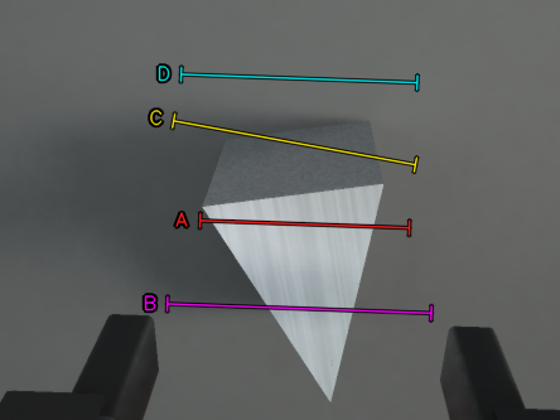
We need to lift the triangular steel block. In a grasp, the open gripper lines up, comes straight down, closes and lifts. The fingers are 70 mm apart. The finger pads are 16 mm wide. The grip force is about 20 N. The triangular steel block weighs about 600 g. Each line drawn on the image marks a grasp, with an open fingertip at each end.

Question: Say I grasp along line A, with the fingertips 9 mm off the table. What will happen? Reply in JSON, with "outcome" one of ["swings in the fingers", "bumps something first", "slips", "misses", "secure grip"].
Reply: {"outcome": "secure grip"}
